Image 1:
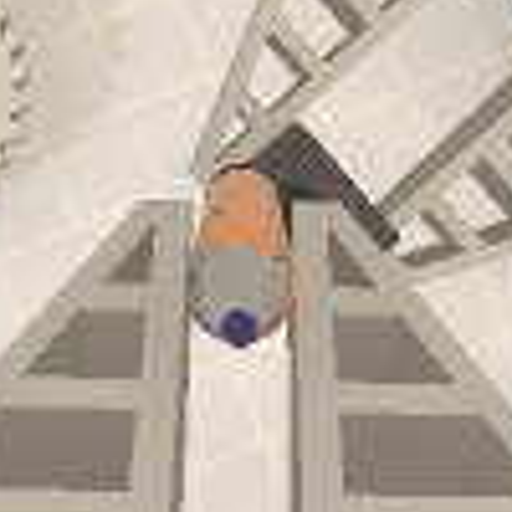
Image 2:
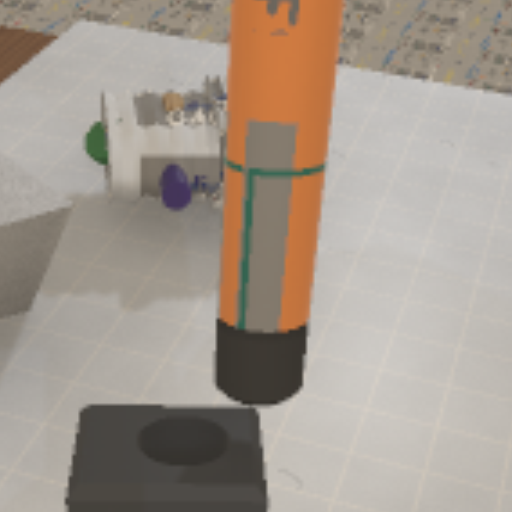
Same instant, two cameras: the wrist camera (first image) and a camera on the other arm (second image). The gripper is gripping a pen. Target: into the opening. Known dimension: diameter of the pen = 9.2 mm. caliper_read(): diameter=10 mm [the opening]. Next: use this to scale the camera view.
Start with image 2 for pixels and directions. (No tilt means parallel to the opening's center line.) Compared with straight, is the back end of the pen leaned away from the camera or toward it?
Away from the camera
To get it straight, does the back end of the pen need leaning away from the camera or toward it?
Toward the camera
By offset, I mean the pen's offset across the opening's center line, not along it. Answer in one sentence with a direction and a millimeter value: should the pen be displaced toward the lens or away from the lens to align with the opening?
It should be displaced 3 mm toward the lens.
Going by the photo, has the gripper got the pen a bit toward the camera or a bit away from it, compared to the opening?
A bit away from the camera, 3 mm.
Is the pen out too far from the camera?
Yes
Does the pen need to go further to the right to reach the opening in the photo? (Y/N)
N
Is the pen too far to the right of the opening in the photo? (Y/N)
Y
